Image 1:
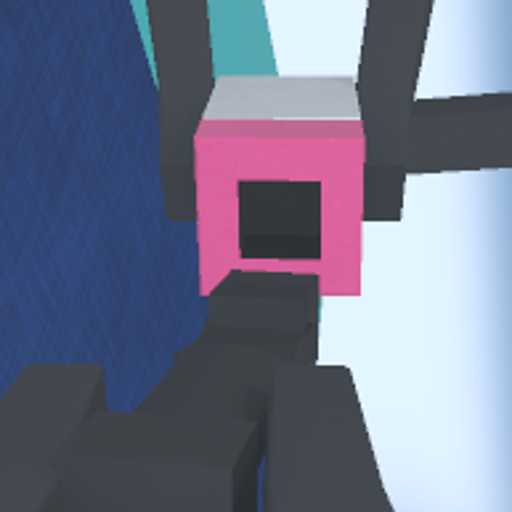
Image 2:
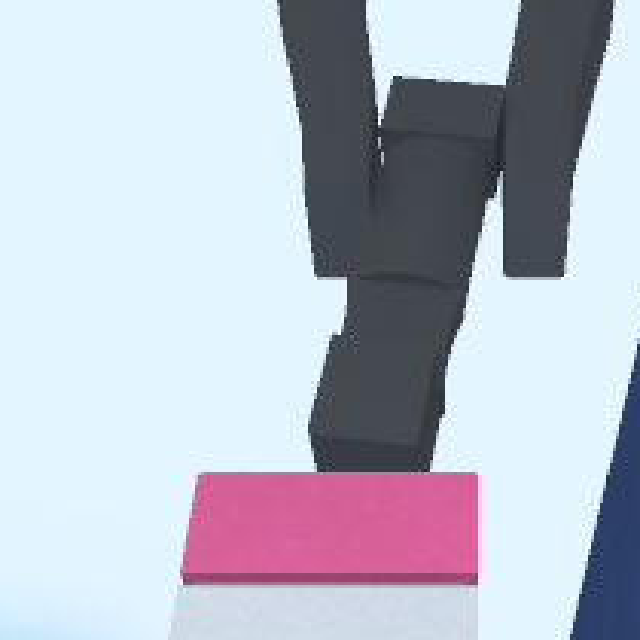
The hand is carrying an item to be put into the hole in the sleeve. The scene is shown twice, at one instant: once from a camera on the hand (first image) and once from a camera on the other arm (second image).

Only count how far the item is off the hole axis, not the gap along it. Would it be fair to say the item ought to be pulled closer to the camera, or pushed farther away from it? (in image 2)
pulled
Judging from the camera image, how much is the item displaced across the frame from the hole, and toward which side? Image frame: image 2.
0.9 mm toward the right
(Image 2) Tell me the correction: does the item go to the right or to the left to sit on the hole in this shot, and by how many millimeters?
To the left, 0.9 millimeters
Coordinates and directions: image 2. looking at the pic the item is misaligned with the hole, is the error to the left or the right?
to the right
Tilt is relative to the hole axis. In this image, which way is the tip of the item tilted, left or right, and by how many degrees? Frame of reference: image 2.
Left, 7 degrees
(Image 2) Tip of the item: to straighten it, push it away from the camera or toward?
Toward
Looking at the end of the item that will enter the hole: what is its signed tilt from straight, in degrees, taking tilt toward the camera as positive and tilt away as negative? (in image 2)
-9°
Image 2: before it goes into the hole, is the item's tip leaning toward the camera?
no
